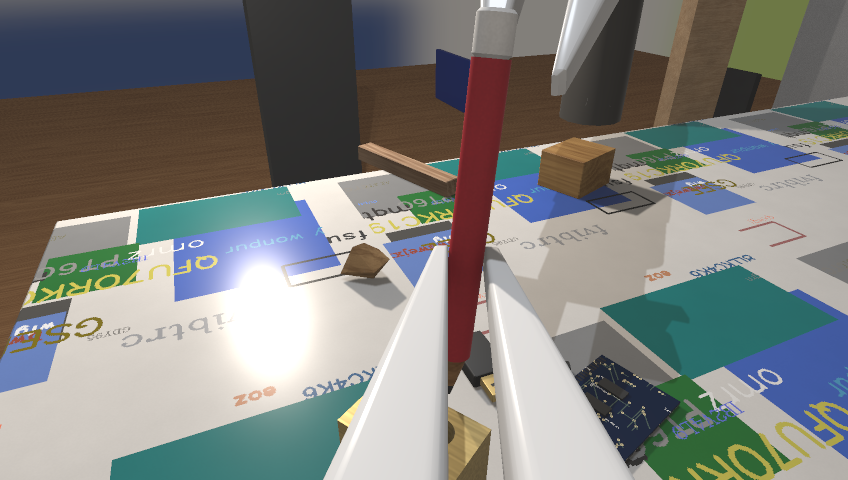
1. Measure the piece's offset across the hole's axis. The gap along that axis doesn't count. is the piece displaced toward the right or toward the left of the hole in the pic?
toward the right

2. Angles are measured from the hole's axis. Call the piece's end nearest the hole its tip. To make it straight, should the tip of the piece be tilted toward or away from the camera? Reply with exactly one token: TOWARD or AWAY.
AWAY

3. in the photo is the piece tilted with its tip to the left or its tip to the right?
left

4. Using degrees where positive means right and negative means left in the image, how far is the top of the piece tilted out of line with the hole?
4°

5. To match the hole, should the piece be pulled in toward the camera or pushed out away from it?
Pulled in

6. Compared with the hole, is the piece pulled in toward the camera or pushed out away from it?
Pushed out
